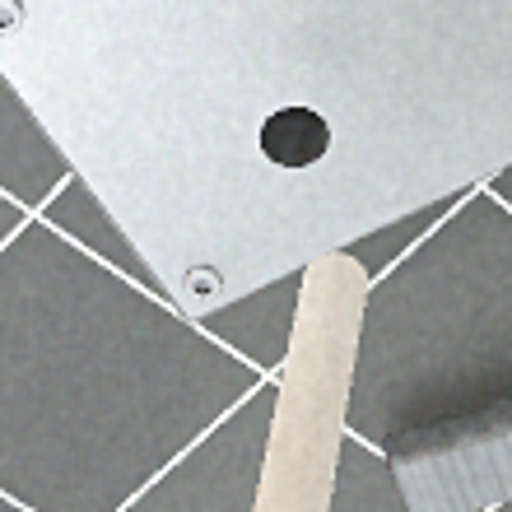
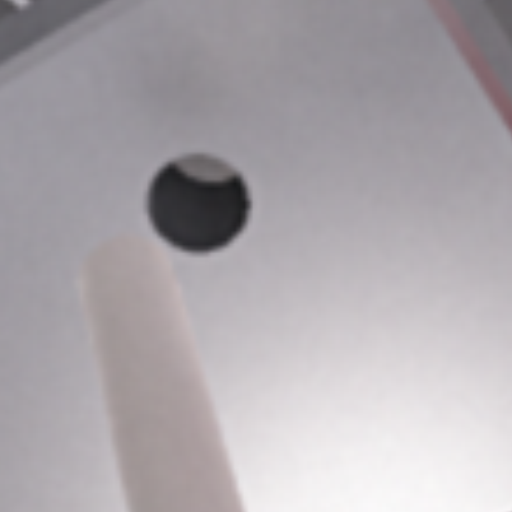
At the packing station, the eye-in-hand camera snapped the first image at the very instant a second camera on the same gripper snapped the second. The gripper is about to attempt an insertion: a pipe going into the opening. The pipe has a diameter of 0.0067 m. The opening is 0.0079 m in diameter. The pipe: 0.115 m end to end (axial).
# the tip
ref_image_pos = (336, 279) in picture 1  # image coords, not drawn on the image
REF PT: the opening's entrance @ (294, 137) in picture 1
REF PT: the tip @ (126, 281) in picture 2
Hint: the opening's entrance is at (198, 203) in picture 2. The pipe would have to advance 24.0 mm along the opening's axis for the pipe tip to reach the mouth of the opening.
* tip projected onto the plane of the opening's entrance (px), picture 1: (324, 154)
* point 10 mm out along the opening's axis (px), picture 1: (298, 187)
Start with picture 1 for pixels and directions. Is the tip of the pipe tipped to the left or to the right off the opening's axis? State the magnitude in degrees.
9.4 deg right
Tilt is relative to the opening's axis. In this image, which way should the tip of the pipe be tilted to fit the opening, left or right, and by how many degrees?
Left, 9.4 degrees
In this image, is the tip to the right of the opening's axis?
yes
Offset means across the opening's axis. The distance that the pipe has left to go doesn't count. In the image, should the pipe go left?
Yes
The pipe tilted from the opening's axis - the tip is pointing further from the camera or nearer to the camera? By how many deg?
1.2 deg further
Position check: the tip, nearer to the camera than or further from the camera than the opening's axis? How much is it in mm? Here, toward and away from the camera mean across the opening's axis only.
2.5 mm further
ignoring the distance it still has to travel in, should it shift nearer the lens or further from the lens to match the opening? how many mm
nearer the lens, 2.5 mm
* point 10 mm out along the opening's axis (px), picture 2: (189, 246)
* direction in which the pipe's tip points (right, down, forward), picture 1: [0.14, -0.65, 0.75]
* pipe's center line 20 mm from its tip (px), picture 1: (313, 397)
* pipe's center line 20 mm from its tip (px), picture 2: (152, 384)
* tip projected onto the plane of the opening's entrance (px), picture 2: (152, 176)
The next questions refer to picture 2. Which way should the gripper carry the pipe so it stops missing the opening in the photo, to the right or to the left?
It should carry it to the right.
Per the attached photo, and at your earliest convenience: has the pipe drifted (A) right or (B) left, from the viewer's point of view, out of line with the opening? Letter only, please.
B
